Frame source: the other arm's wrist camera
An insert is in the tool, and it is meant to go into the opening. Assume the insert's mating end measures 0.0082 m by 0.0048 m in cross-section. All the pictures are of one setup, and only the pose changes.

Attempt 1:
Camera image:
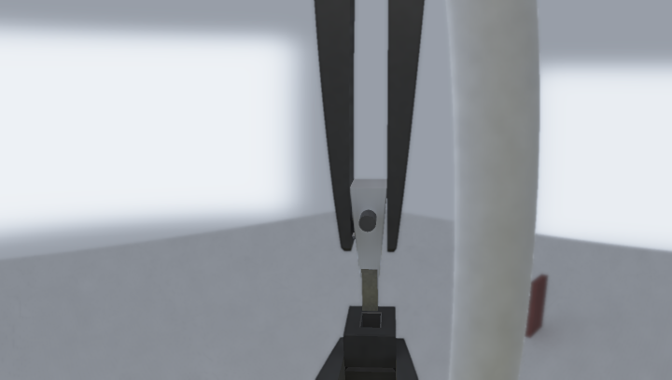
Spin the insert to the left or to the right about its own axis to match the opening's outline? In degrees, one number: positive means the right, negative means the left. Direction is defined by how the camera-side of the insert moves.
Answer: 0
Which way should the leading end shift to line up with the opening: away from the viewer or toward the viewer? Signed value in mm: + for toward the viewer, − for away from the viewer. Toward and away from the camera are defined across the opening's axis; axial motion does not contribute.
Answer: 0.0
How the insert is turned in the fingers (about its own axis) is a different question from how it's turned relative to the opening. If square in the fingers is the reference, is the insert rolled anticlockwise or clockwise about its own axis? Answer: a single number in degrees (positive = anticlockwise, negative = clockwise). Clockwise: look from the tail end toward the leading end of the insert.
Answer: 0

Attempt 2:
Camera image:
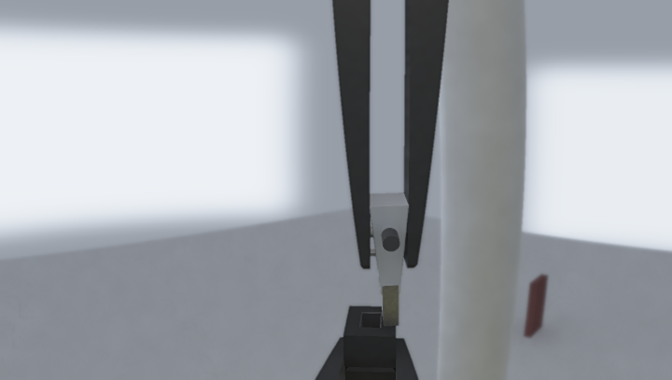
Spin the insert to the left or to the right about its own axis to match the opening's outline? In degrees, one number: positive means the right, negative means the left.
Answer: -4
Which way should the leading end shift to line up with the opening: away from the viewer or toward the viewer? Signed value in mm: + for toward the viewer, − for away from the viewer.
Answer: -2.7
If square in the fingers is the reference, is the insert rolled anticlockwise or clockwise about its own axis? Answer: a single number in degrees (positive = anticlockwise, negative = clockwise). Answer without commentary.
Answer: 0

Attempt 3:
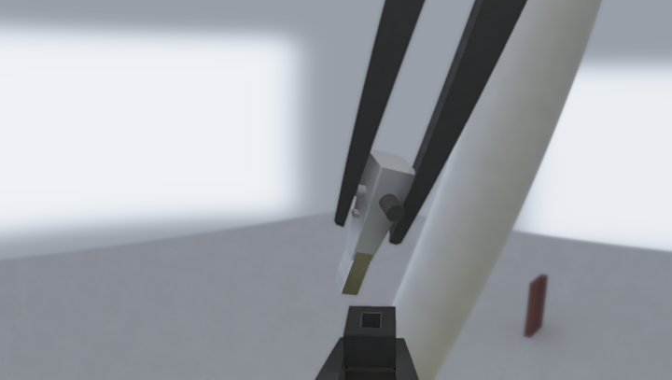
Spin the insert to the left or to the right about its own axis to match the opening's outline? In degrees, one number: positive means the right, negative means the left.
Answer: -20
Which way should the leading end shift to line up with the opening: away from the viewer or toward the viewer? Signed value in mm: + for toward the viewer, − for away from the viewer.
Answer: -8.7
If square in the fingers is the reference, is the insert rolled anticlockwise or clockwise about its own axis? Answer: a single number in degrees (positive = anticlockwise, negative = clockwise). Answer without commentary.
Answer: 20

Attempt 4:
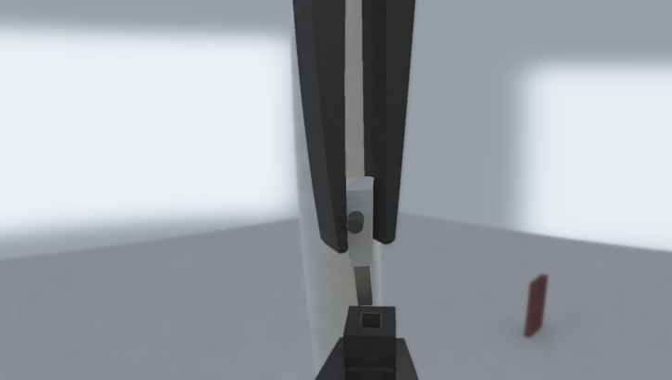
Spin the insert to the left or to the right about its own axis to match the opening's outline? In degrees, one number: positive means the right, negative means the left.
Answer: -1
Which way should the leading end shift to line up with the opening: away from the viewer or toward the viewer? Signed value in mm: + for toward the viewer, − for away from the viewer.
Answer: 4.6
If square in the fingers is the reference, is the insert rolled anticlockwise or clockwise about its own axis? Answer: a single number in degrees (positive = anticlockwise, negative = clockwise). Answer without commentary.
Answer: -31

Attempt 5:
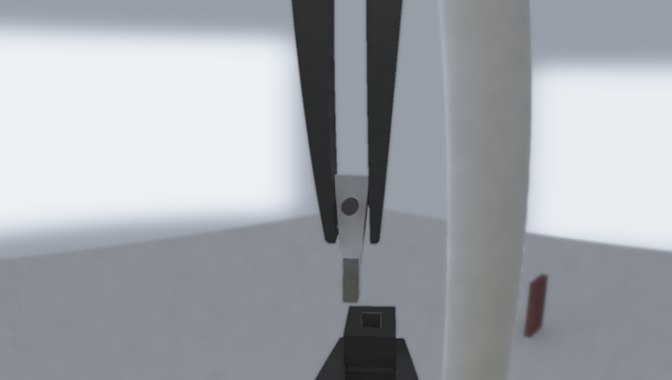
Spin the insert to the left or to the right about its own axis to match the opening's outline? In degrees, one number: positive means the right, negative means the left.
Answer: 0
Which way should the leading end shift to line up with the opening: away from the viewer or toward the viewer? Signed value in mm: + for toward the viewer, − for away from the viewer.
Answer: 1.8
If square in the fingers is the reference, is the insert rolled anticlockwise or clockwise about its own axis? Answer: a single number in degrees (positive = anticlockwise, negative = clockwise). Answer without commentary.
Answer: 0

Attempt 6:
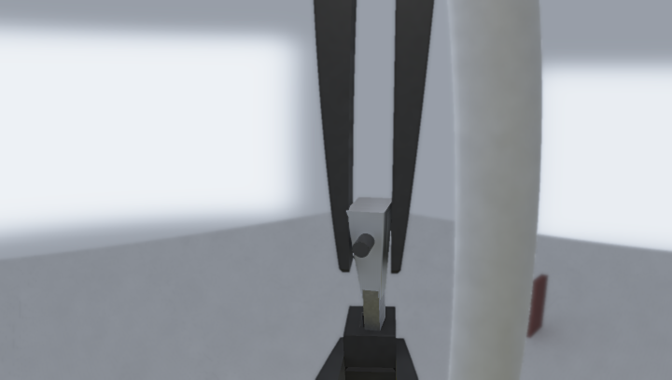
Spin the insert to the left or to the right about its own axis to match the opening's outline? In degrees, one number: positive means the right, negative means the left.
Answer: 11
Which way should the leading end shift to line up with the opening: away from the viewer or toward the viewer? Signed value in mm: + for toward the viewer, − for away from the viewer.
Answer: -3.5
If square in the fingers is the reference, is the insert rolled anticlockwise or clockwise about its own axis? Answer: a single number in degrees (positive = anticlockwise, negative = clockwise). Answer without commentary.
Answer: -11

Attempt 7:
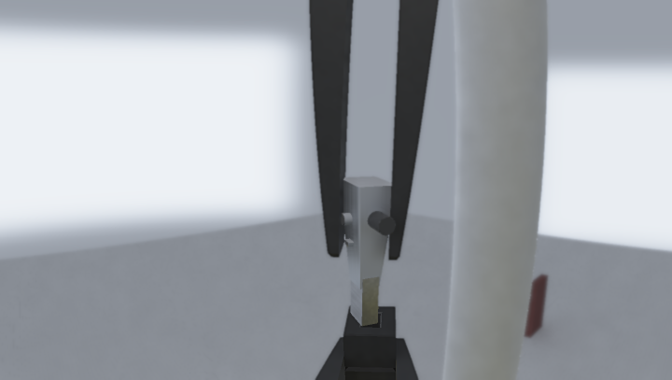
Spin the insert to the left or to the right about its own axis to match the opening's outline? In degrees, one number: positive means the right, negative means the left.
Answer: -27
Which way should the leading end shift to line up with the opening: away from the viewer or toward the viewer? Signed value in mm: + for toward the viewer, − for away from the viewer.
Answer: -14.0
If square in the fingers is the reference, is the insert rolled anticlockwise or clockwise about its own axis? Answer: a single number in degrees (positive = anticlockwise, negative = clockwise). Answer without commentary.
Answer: 27

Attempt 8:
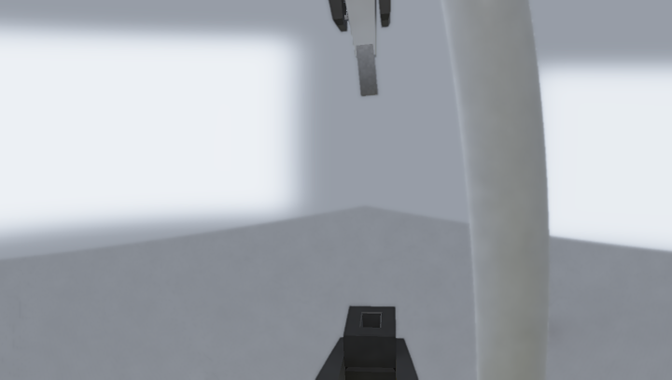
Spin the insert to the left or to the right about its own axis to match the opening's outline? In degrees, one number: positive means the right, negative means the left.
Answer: 0
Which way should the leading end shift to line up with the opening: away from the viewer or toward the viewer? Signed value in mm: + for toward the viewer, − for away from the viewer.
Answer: 1.5
